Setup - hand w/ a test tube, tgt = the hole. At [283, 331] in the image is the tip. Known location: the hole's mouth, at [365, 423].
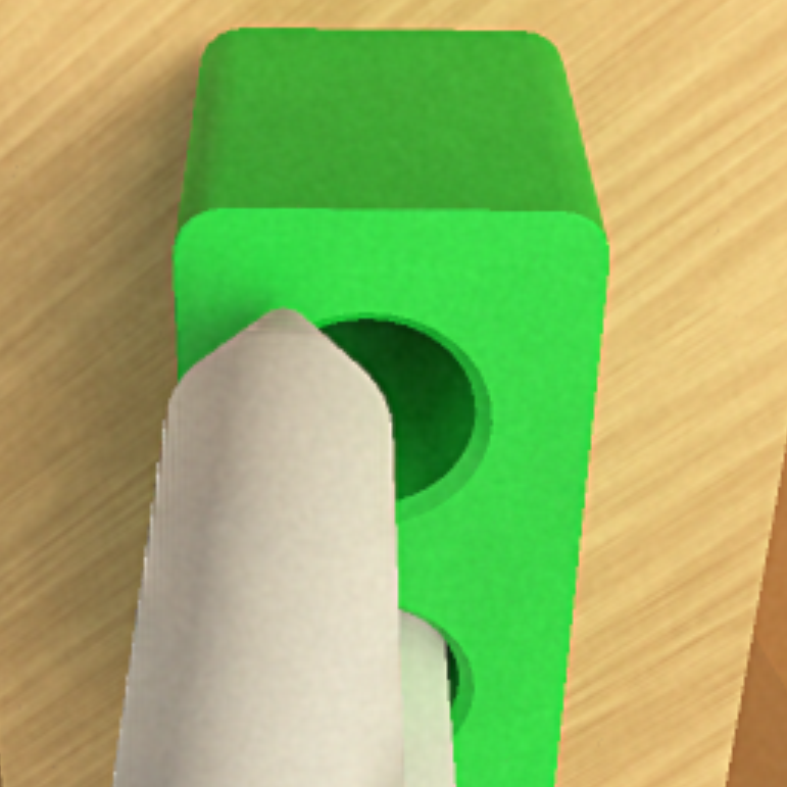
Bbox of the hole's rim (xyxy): [255, 327, 476, 512]
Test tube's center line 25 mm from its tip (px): [277, 447]
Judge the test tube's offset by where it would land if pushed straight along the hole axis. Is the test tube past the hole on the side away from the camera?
No
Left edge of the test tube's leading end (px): [257, 331]
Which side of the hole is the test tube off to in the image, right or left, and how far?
Left, 10 mm
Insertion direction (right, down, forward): [-0.01, -0.59, 0.81]
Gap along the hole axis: 6 mm
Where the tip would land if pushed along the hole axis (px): [284, 306]
